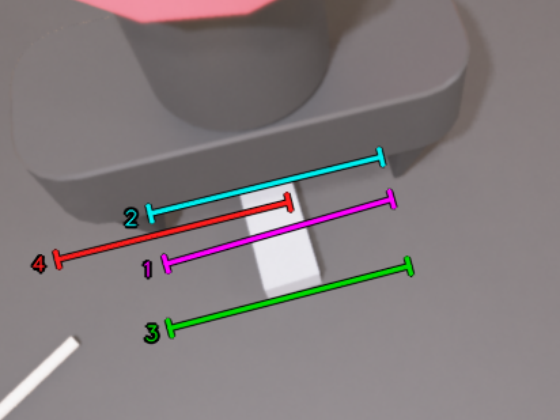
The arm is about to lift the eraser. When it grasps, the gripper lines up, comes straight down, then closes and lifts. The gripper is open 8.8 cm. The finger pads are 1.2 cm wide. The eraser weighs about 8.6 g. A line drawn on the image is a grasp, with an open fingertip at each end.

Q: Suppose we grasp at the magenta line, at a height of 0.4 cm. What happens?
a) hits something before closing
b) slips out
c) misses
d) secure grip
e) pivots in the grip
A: d
